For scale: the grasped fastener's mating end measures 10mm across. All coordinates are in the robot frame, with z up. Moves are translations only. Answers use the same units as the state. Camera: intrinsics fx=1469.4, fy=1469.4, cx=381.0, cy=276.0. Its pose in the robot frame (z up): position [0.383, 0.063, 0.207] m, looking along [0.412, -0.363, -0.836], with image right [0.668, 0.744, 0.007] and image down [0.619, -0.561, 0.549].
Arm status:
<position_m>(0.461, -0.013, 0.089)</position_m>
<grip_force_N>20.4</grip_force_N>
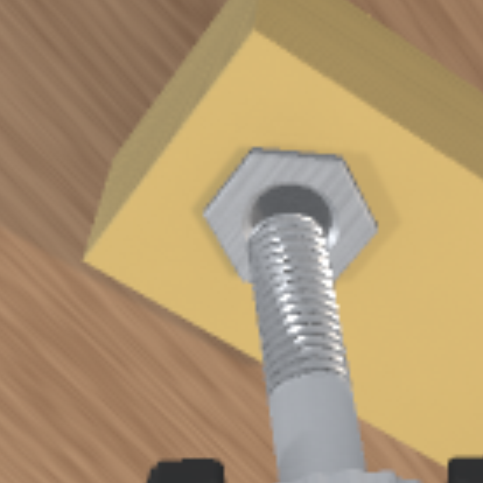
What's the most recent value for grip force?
20.4 N
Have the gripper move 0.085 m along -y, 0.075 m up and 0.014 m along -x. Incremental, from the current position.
(-0.014, -0.085, 0.075)
